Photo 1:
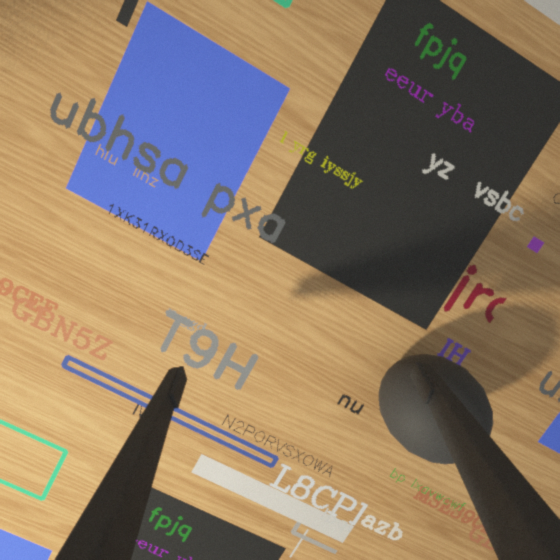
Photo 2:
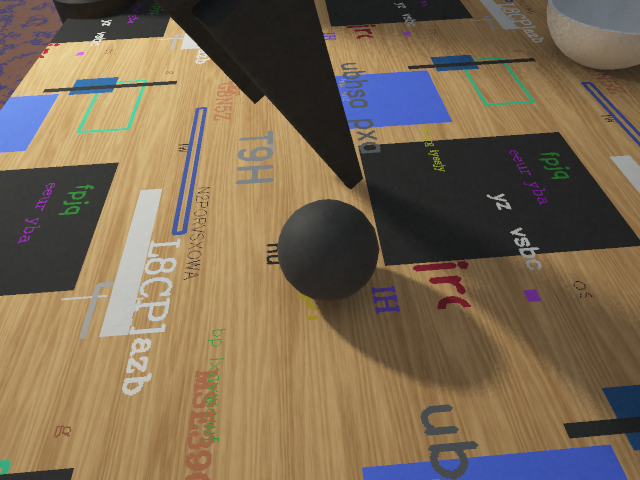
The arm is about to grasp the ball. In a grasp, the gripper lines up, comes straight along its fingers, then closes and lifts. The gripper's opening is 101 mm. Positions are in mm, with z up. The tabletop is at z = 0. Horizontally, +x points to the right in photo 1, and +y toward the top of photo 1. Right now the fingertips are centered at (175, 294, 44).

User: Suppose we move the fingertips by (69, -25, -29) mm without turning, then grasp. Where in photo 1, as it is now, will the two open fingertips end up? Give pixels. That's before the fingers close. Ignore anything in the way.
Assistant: (328, 389) and (505, 386)

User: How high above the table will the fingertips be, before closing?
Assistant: 16 mm

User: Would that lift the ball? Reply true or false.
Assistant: true

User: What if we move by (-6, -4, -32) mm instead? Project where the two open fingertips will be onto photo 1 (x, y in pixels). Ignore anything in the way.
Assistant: (193, 352) and (372, 349)

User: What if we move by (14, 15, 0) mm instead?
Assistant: (216, 339) and (445, 335)
